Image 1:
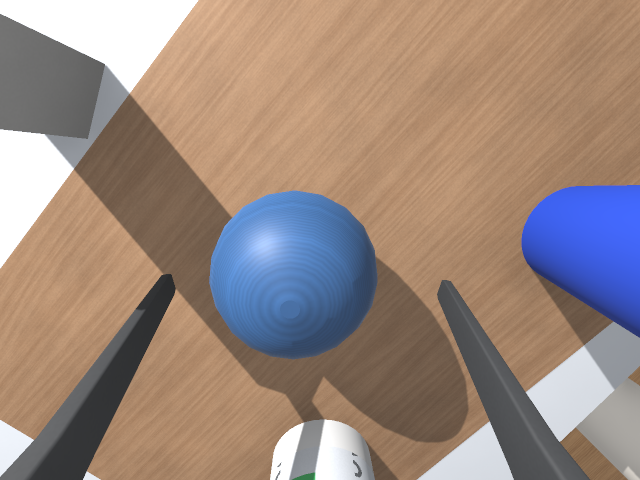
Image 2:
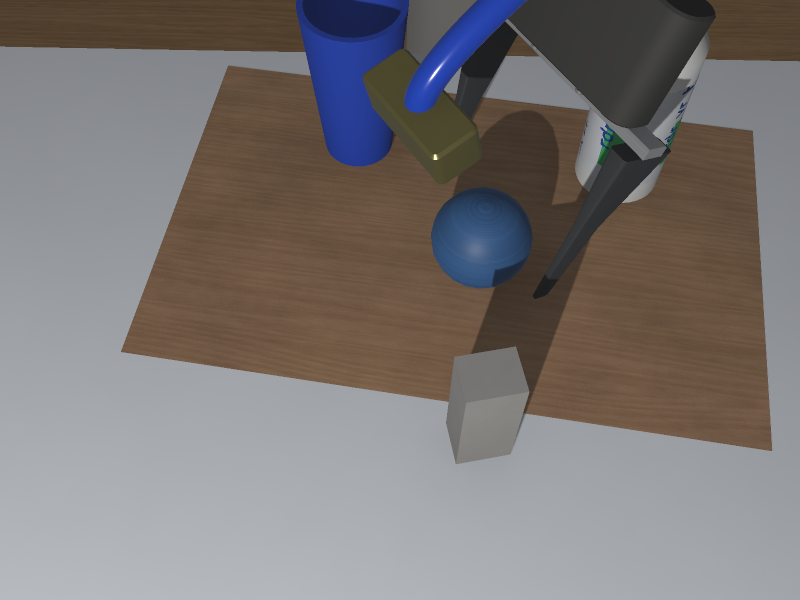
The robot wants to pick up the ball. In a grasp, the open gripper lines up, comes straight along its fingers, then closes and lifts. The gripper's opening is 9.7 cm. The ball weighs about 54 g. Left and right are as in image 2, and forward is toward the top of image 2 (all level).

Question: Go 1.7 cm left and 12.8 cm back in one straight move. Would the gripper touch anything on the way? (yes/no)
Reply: yes
